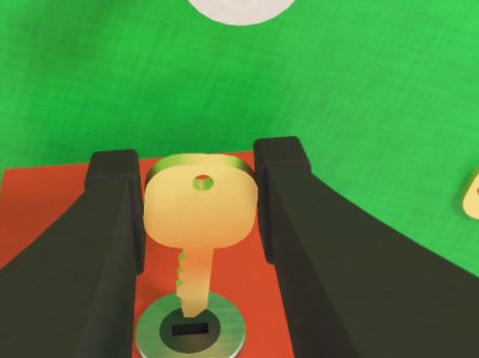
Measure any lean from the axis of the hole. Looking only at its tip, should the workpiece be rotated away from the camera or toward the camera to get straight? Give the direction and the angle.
Toward the camera, 2°

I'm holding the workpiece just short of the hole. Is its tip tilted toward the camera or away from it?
Away from the camera.

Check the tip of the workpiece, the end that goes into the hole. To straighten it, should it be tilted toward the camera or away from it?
Toward the camera

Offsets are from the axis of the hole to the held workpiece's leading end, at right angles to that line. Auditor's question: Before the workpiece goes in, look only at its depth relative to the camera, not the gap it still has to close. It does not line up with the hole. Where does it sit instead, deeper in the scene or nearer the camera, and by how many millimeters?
Deeper in the scene, 2.5 mm

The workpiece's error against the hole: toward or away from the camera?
Away

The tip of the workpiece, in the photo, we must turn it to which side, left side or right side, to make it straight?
right

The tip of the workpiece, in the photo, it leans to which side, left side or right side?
left
